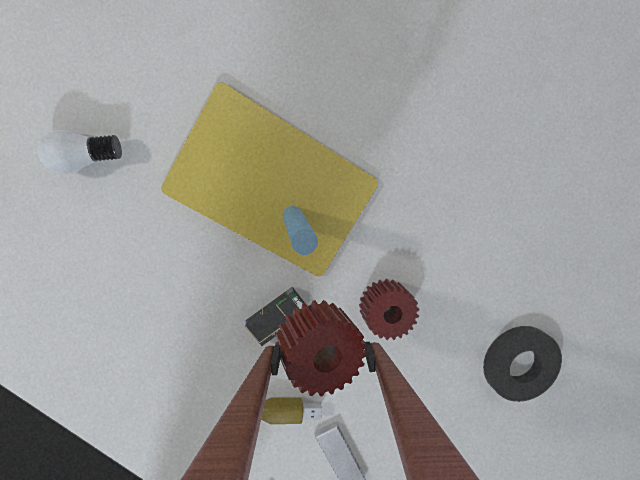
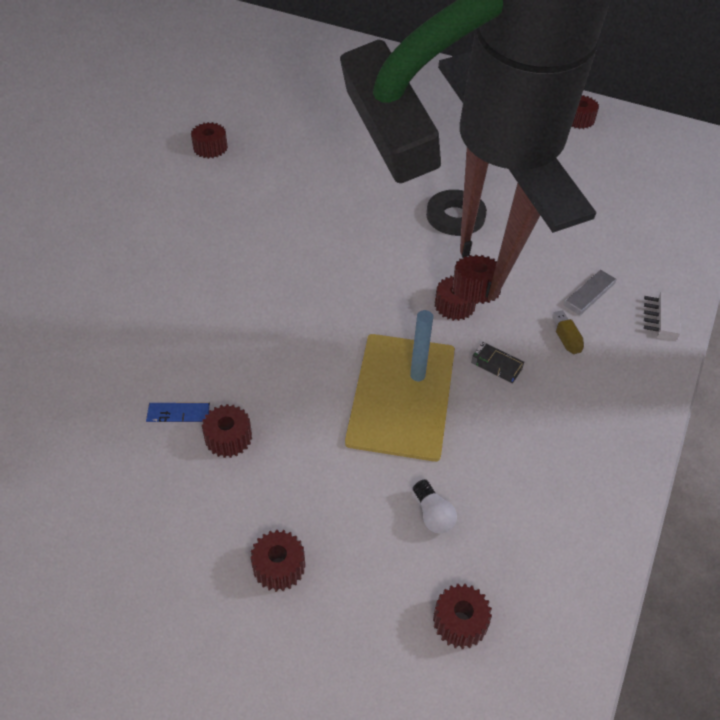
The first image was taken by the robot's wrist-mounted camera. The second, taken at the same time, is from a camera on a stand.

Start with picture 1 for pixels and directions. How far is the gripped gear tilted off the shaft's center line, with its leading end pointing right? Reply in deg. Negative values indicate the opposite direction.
-9
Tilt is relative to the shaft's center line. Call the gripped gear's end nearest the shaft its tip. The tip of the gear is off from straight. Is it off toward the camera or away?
toward
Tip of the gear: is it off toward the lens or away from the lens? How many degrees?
Toward the lens, 7°
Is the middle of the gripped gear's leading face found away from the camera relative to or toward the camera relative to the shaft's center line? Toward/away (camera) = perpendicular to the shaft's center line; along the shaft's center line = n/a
away
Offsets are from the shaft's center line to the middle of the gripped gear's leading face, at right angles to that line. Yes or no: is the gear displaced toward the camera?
No
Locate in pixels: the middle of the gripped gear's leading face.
(313, 335)
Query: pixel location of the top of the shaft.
(304, 242)
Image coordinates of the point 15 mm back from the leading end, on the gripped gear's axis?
(325, 355)
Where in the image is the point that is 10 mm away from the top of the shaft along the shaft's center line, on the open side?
(307, 248)
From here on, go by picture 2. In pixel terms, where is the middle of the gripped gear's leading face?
(476, 290)
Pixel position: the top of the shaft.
(425, 316)
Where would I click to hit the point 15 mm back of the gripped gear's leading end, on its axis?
(479, 271)
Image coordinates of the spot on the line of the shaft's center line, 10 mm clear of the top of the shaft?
(426, 305)
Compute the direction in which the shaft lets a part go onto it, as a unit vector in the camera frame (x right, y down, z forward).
[-0.02, 0.63, 0.78]
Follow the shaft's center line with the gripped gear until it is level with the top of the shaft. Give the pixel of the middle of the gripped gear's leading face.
(474, 299)
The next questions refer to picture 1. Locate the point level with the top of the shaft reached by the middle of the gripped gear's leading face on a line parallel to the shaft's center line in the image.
(310, 326)
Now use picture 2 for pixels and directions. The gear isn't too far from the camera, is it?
Yes, it is.
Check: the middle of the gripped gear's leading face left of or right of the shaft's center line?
right
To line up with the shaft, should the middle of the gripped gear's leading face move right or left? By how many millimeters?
left, 30.6 mm
